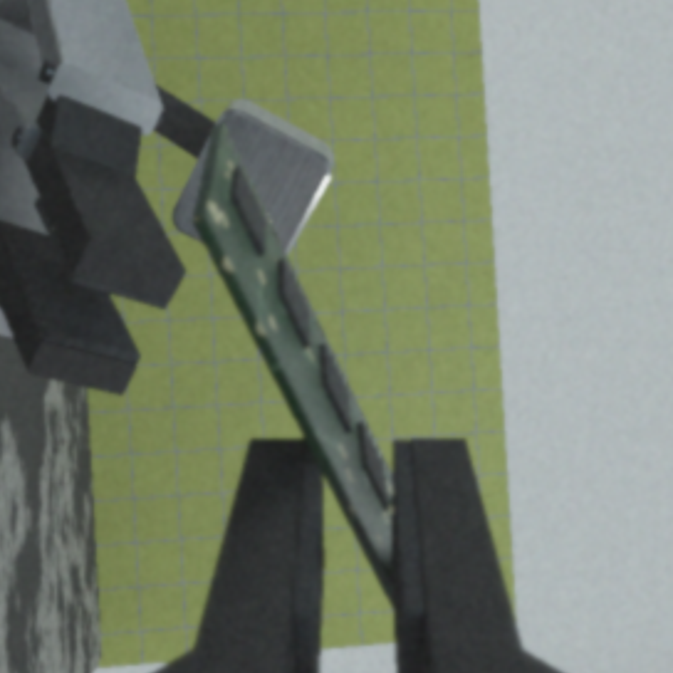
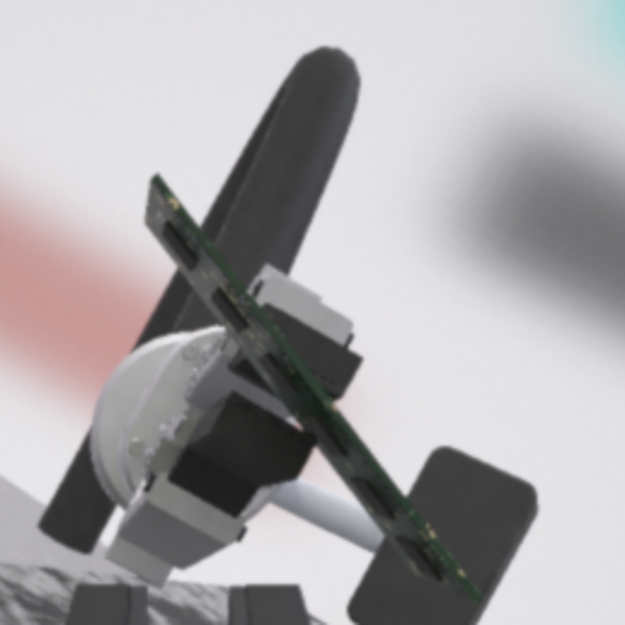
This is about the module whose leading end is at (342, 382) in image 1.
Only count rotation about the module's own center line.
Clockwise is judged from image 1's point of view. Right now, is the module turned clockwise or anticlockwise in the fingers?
anticlockwise
